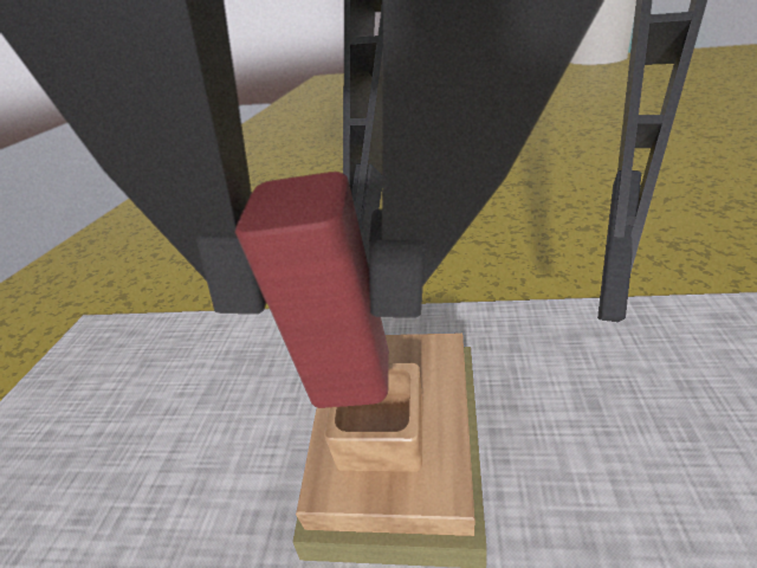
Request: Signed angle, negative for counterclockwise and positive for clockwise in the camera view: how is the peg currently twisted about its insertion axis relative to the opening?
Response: -3°
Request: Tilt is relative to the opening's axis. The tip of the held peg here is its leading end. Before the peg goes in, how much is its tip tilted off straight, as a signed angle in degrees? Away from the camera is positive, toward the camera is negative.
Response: -3°
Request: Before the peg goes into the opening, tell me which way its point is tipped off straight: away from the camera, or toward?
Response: Toward
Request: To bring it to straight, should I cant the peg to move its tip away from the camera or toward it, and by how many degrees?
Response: Tip away from the camera, 3°
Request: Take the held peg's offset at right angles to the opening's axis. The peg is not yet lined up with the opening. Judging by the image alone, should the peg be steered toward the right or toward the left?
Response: Toward the right
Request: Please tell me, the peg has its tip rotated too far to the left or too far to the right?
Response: Too far to the right.
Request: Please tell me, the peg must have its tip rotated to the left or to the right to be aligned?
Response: To the left.
